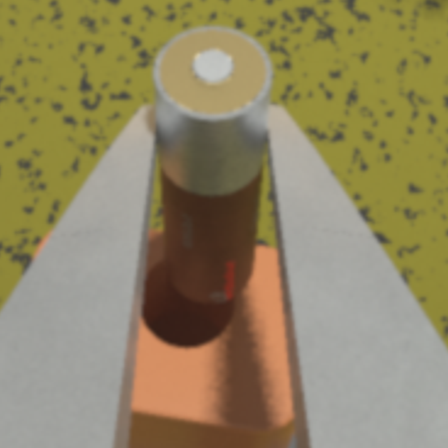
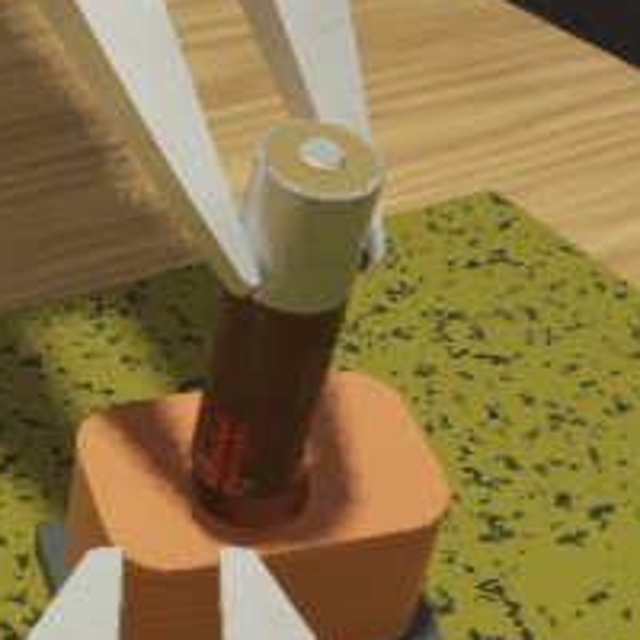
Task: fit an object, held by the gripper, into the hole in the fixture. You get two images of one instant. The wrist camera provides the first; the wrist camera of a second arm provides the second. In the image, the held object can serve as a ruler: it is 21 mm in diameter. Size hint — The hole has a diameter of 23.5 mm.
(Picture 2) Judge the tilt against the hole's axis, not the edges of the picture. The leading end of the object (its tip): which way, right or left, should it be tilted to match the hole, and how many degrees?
Right, 2°

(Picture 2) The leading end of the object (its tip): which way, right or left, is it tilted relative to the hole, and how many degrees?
Left, 2°

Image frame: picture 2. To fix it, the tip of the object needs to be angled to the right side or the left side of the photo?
It needs to be angled to the right side.

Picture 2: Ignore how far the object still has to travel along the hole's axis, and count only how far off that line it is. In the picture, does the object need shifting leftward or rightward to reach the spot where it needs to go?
It needs shifting rightward.

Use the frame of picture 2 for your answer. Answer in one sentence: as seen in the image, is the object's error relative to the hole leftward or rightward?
Its error is leftward.

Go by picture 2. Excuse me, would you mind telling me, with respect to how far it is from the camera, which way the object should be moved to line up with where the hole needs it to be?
Farther from the camera

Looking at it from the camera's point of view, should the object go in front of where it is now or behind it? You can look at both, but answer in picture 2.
behind

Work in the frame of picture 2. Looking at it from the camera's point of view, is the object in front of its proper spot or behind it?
front
